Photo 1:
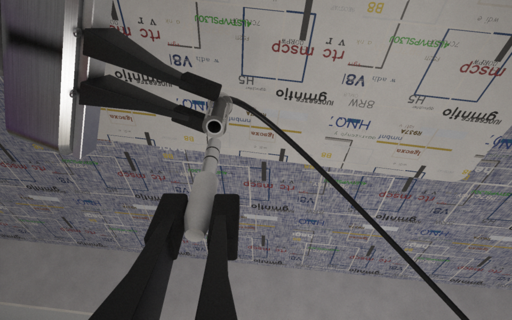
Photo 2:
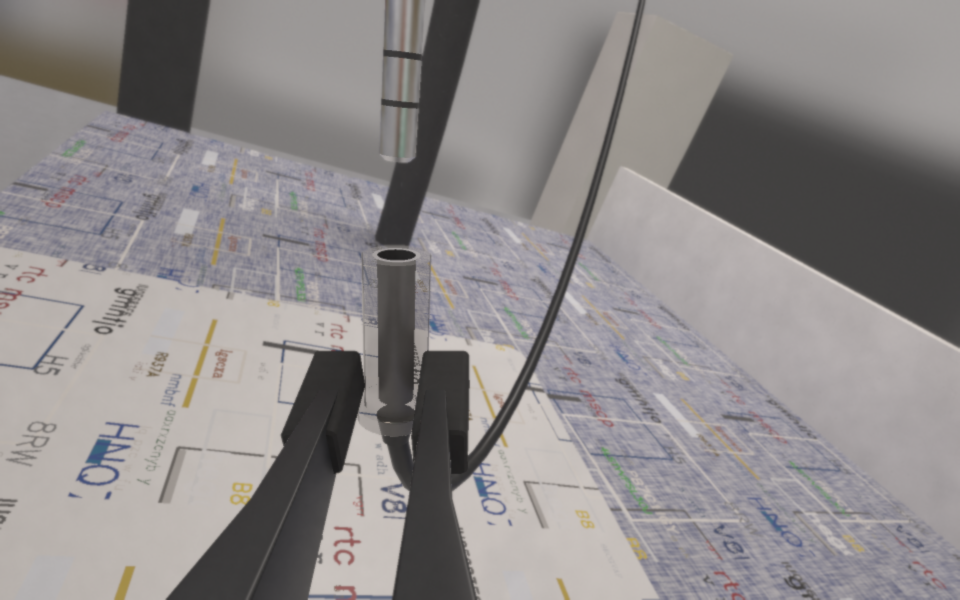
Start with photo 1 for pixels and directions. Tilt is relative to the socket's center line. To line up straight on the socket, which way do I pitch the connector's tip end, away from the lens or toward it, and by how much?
Away from the lens, 3°
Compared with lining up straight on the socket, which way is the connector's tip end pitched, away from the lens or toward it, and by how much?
Toward the lens, 3°
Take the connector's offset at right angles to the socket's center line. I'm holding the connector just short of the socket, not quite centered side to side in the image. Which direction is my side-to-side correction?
Leftward.
